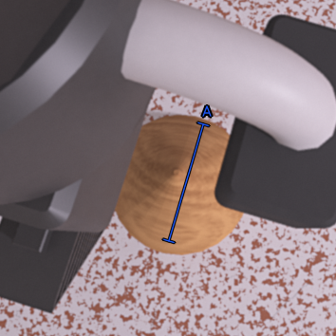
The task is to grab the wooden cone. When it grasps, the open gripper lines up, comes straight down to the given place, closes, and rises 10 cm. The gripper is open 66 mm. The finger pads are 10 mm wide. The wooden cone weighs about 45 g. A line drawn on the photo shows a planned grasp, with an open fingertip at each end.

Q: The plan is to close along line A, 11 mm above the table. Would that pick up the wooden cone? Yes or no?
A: No
